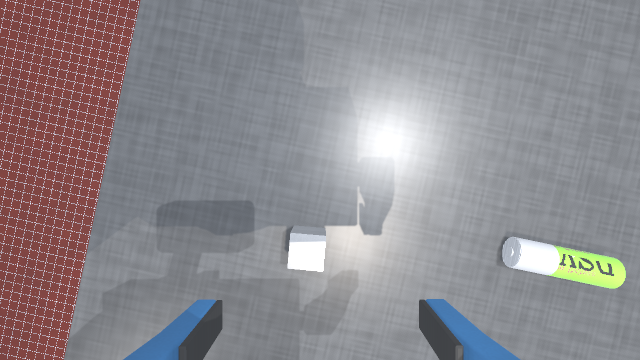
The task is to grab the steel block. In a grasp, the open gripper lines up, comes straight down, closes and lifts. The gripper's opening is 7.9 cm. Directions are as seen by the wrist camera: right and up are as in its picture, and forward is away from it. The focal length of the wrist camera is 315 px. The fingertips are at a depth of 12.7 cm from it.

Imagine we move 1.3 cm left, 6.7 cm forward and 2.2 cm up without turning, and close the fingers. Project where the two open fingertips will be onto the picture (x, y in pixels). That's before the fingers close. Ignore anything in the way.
(234, 231) and (363, 231)

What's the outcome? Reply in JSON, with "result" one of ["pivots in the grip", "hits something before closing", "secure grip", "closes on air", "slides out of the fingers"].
{"result": "closes on air"}

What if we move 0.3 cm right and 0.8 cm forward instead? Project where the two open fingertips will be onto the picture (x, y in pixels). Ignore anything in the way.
(234, 306) and (420, 306)

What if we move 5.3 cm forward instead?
(251, 274) and (389, 274)
